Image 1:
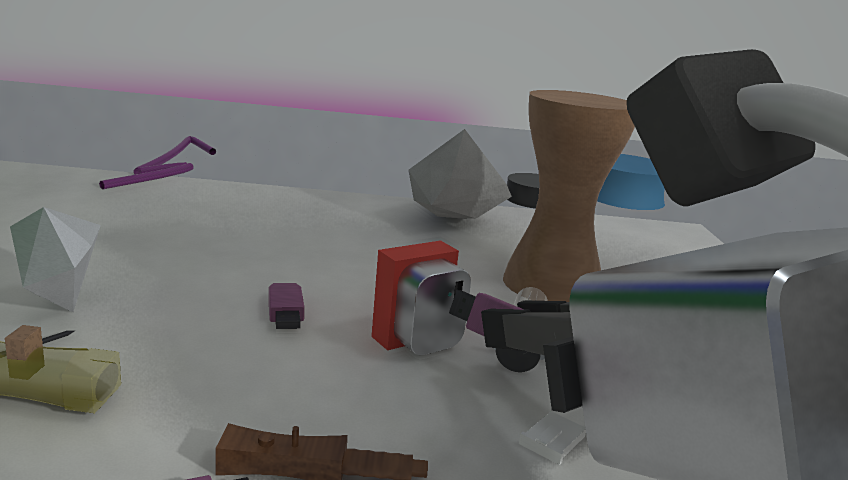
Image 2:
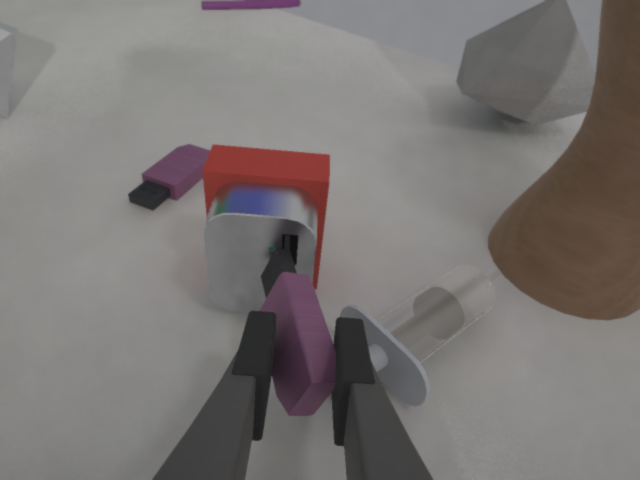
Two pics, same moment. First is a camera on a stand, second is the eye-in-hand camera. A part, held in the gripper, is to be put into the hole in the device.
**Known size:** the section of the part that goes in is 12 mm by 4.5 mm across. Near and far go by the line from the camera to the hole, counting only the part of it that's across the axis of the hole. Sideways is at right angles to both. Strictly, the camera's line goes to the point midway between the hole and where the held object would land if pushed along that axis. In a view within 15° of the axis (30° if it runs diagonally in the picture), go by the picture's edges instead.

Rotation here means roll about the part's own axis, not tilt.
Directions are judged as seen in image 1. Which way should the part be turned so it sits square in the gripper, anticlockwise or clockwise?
anticlockwise
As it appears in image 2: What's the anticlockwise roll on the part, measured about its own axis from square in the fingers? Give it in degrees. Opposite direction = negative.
-22
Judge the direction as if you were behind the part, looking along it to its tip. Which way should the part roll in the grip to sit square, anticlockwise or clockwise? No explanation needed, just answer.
anticlockwise
